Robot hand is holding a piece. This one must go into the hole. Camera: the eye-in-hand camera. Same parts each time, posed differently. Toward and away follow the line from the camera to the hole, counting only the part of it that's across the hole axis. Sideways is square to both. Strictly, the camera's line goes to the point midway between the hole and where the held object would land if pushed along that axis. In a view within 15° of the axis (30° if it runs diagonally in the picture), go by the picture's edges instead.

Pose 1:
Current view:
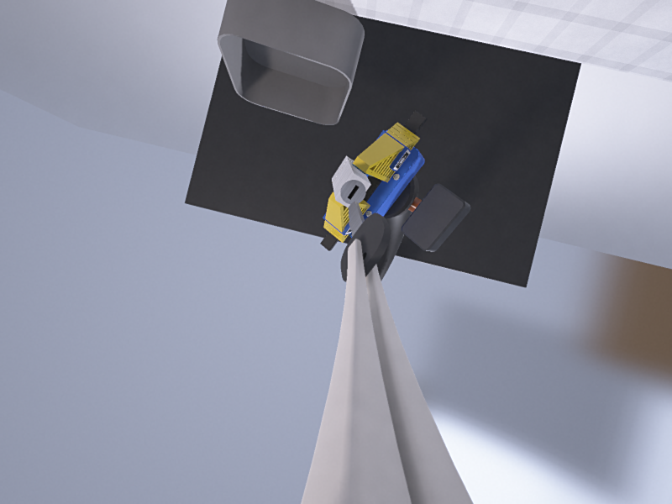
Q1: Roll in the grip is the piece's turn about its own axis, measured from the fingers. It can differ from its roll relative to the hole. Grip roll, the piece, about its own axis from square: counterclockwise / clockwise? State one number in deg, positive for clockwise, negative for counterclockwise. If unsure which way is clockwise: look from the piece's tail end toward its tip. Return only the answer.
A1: 0

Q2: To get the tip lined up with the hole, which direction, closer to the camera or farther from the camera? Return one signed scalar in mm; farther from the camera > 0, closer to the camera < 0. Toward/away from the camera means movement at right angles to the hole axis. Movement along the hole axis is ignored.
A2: -0.8

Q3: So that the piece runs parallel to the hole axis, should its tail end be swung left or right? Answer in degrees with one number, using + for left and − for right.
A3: 0

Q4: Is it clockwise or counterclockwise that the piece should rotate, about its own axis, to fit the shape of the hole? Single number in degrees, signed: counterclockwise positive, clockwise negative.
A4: 0

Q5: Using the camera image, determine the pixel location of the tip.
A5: (351, 206)

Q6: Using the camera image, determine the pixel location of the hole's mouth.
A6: (353, 192)

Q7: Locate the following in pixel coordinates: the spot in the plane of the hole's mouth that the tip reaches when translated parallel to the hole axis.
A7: (347, 195)

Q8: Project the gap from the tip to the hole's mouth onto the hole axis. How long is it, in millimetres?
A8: 17.5 mm

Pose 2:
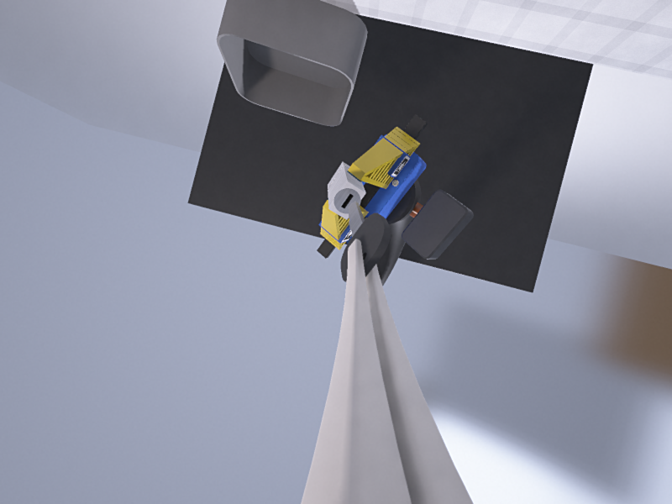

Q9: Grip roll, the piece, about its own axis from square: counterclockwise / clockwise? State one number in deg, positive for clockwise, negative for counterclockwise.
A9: 0

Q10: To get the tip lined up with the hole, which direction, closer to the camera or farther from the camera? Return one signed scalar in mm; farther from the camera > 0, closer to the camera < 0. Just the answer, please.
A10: -0.5

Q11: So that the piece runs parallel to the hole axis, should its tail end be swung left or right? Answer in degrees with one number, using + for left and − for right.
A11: 1

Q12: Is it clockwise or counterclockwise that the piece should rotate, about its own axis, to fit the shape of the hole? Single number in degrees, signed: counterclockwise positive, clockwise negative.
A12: 0

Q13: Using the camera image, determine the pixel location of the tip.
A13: (351, 206)

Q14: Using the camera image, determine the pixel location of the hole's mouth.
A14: (347, 201)

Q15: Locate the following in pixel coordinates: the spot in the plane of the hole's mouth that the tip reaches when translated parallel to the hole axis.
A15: (350, 201)

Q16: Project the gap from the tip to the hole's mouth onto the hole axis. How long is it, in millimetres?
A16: 7.7 mm

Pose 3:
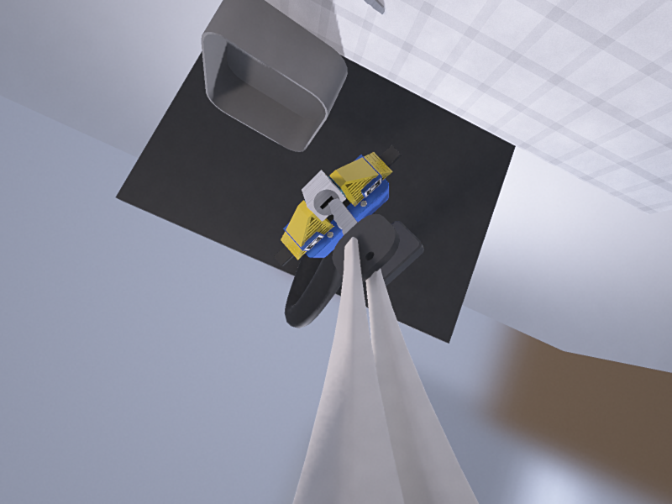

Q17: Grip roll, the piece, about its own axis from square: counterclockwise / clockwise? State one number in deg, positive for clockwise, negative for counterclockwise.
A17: 15

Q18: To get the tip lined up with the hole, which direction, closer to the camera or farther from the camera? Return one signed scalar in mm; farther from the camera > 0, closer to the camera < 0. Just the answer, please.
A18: 1.8

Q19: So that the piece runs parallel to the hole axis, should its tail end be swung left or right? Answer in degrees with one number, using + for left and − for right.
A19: 3

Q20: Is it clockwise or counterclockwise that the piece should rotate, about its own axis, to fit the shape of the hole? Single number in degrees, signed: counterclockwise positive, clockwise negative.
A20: 0

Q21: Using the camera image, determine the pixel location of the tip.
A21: (331, 203)

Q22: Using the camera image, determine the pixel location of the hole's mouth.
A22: (326, 202)

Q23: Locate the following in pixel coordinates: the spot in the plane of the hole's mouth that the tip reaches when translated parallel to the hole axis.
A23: (328, 198)

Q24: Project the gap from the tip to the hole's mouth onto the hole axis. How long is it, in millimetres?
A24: 10.7 mm
